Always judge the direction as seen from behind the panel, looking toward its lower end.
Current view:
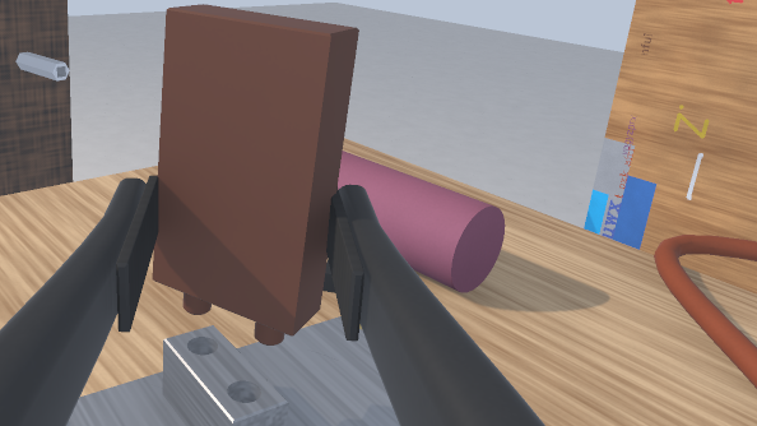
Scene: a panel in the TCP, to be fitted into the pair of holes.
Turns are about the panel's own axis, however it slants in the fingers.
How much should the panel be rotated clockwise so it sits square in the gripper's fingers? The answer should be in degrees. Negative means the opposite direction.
-29.9
